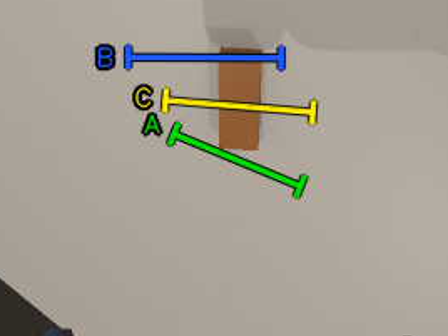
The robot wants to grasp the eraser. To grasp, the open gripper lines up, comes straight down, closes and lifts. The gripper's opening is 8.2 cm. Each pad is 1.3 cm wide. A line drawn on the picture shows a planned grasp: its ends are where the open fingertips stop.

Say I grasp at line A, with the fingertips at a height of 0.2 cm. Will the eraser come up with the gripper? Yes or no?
No
